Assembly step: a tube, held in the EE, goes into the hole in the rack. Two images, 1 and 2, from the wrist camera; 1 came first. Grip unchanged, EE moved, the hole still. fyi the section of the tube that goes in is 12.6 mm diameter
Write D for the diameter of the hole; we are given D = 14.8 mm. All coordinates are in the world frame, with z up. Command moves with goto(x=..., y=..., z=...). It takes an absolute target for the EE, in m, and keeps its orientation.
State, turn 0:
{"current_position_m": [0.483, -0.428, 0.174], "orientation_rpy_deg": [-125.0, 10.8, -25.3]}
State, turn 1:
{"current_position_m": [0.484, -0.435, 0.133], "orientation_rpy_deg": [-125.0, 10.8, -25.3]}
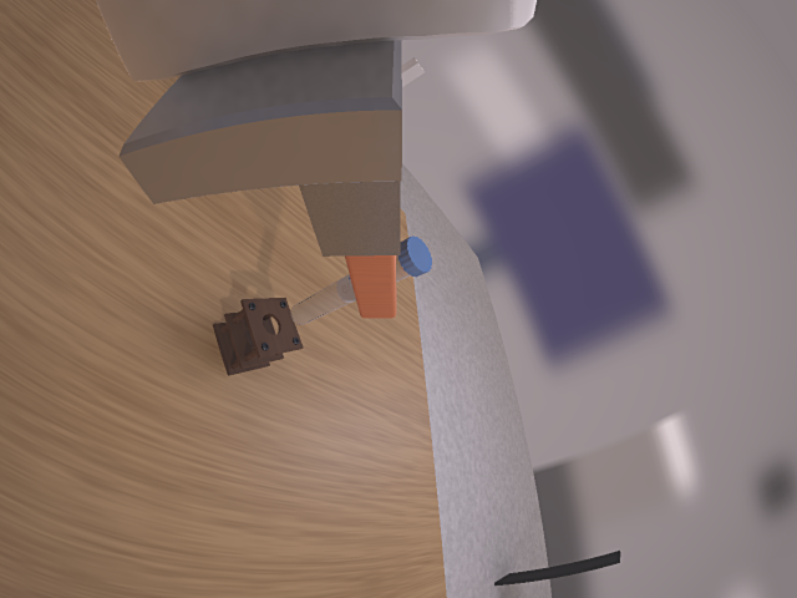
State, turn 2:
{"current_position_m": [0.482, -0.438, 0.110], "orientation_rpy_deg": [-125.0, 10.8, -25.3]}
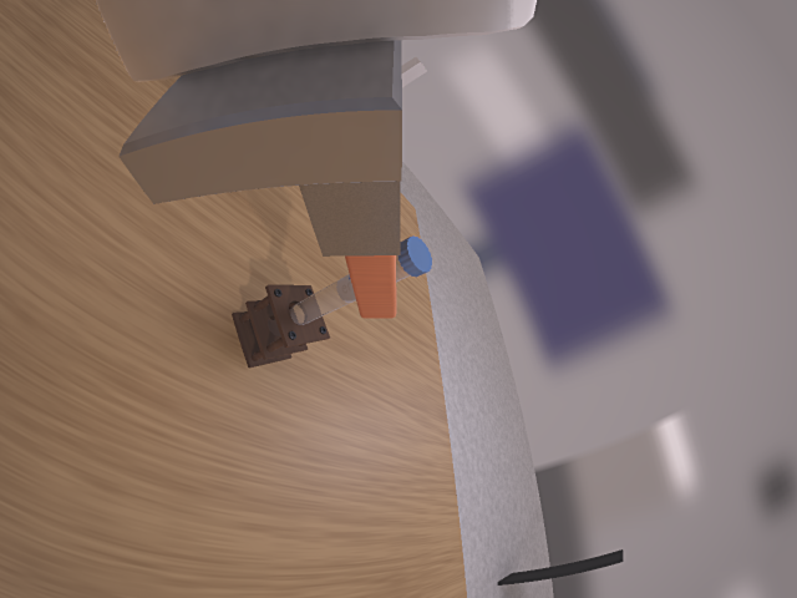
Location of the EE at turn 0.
[0.483, -0.428, 0.174]
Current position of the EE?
[0.482, -0.438, 0.110]
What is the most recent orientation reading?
[-125.0, 10.8, -25.3]
